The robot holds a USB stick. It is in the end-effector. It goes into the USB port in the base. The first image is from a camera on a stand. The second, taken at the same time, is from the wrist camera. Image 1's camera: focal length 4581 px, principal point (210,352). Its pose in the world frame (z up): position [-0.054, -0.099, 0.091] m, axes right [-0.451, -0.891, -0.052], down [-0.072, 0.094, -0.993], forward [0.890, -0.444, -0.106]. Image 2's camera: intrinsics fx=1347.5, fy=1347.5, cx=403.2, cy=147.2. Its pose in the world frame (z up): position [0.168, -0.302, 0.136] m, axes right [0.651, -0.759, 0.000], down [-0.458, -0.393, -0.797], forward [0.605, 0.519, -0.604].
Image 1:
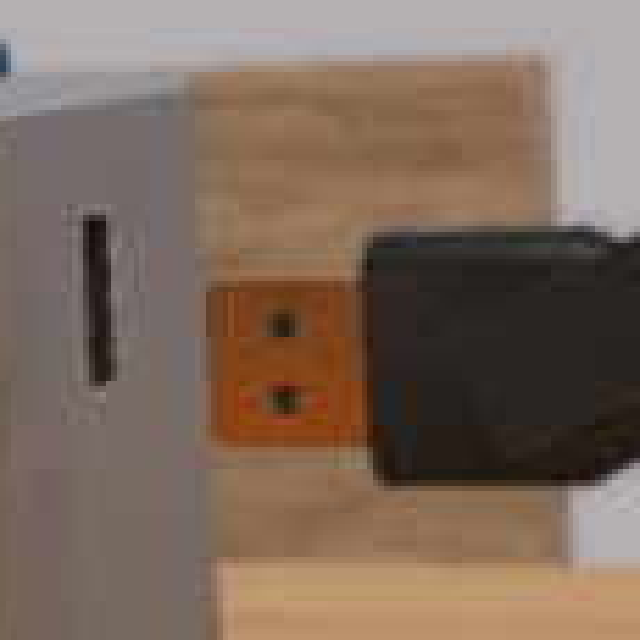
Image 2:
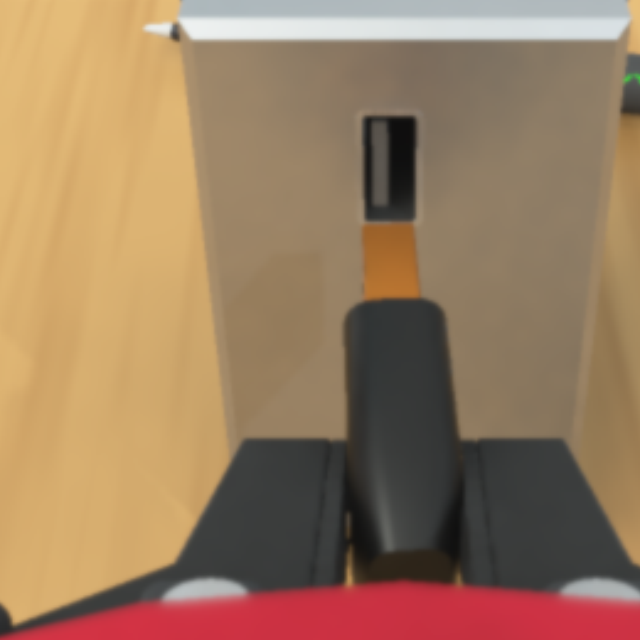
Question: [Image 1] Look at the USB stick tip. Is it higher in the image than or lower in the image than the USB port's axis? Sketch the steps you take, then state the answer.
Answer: Leading end at (218,361), USB port at (97,300)
Gap along the axis ≈ 9.1 mm
Pushed straight in, it lands at (100,361)
Its miss has a component of 61.3 px toward the bottom of the picture
Scale that way ≈ 13.87 px/mm
Offset = 61.3 / 13.87 = 4.4 mm
=> lower
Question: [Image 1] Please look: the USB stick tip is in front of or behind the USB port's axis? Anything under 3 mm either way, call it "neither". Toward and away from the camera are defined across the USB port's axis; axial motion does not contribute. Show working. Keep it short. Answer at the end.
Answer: Image 1: leading end at (218,361), USB port at (97,300)
Image 2: leading end at (388,273), USB port at (389,170)
Let g be the gap along the axis, d the offset away from image 1's camera, and s the offset downward in image 1
s ≈ 4.4 mm
In image 1 it looks 8.5 mm out along the axis: 0.91 g + 0.41 d = 8.5
In image 2 it looks 0.0 mm across the axis (right is positive): 1.0 d - 0.09 s = 0.0
Solving: g = 9.2 mm, d = 0.4 mm
=> neither
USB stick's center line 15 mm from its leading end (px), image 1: (421,358)
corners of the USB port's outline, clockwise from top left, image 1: (79,218), (106,211), (116,381), (88,390)
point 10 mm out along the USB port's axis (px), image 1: (227,298)
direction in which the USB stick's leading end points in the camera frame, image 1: [-0.94, 0.01, 0.34]
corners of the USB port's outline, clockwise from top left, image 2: (361,115), (416,115), (416,221), (364,221)
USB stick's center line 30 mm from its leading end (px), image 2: (407,563)
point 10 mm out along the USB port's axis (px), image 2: (388,242)
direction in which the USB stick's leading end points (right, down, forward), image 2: [-0.05, -0.60, 0.80]
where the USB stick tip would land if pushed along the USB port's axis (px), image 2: (389,207)
